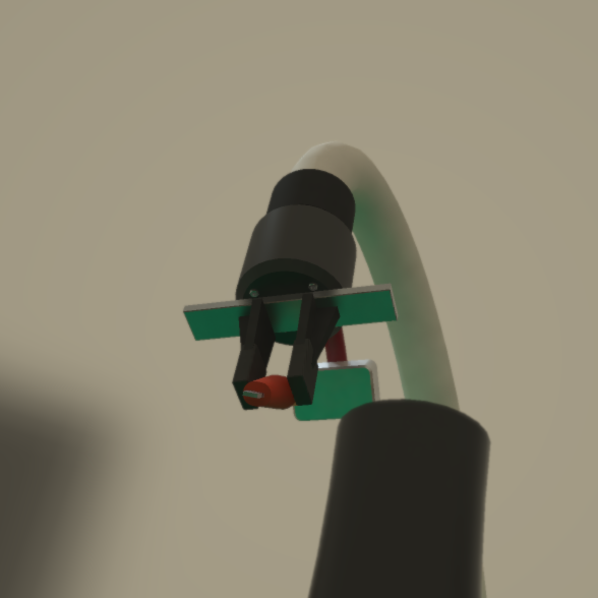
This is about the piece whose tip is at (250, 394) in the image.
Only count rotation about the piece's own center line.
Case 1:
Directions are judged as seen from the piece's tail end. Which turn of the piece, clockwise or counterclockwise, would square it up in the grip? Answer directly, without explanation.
clockwise

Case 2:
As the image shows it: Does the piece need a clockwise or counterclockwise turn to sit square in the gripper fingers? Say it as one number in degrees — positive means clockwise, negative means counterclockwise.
-15

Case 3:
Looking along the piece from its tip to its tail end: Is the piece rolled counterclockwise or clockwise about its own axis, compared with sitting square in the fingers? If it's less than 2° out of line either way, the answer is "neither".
clockwise

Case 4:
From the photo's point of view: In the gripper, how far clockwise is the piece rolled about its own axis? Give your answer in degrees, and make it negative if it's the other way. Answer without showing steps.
15
